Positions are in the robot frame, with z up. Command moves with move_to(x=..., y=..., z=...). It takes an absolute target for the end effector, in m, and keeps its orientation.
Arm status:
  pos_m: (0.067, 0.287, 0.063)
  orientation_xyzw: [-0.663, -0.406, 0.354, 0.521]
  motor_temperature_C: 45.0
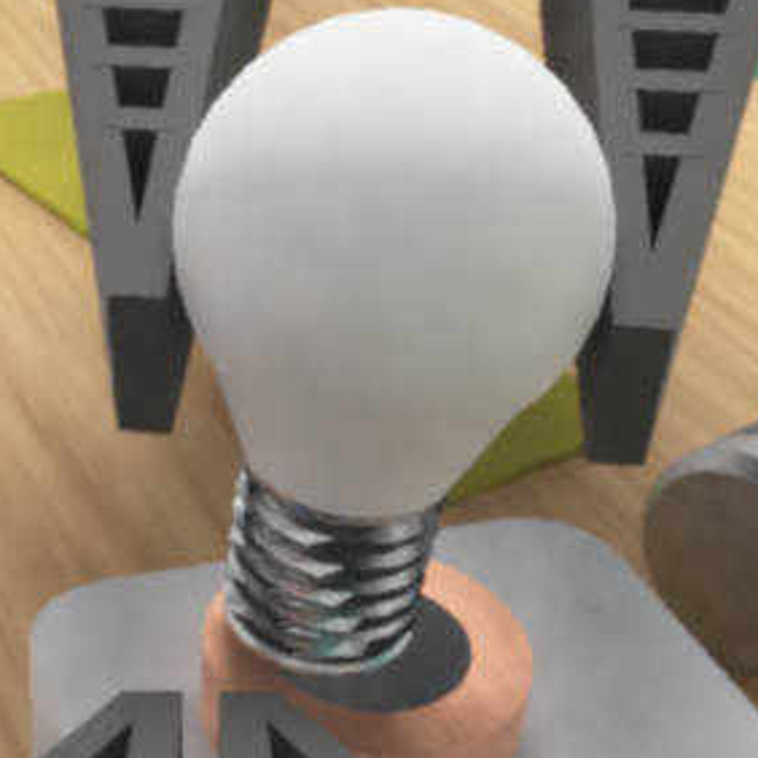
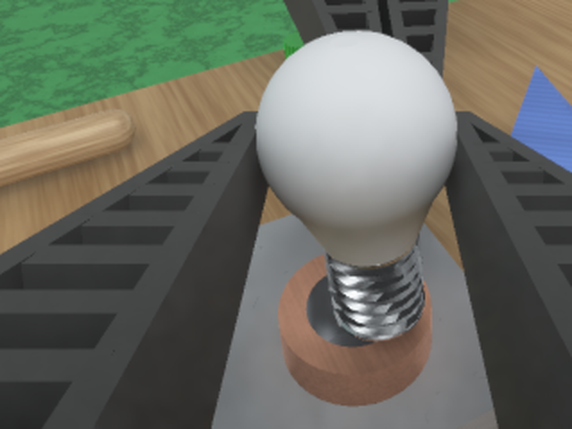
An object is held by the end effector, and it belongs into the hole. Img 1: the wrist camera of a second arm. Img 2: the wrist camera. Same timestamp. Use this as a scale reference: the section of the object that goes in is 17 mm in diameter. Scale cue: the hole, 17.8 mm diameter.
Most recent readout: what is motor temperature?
45.0 C
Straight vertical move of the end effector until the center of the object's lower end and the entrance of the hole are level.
move_to(x=0.067, y=0.287, z=0.062)
